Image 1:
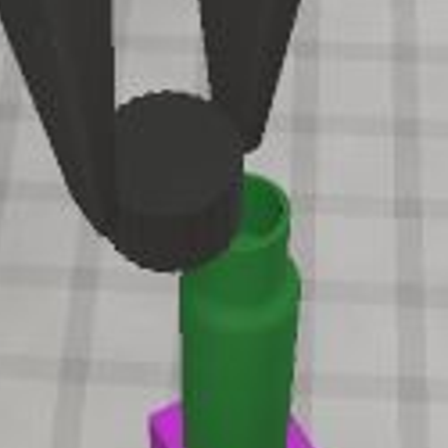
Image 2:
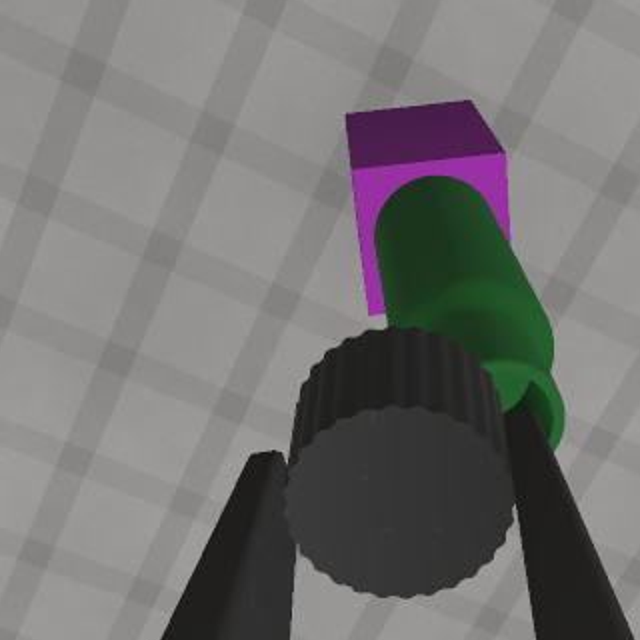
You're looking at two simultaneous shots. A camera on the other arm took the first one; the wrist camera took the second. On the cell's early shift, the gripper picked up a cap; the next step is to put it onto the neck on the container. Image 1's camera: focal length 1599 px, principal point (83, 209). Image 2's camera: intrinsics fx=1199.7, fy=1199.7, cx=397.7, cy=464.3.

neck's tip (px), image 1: (242, 209)
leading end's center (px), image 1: (171, 210)
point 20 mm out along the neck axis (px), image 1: (244, 135)
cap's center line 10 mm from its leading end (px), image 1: (169, 180)
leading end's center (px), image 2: (399, 419)
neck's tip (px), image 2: (497, 424)
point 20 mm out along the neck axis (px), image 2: (523, 502)
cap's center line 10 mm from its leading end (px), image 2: (399, 464)
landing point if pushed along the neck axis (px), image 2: (397, 409)
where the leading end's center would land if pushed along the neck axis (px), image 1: (171, 221)

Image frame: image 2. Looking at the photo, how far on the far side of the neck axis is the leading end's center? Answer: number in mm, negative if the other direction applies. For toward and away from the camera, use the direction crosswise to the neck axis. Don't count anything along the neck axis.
-5

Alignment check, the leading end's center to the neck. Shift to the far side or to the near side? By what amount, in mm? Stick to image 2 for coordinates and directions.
5 mm to the far side

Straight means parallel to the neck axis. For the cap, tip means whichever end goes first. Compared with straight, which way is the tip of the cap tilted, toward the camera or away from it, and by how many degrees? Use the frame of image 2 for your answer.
Toward the camera, 4°

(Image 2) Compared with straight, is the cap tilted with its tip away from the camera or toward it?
It's tilted with its tip toward the camera.

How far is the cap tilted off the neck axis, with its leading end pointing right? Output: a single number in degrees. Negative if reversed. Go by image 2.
5

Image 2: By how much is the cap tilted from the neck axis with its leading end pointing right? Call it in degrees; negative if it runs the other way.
5
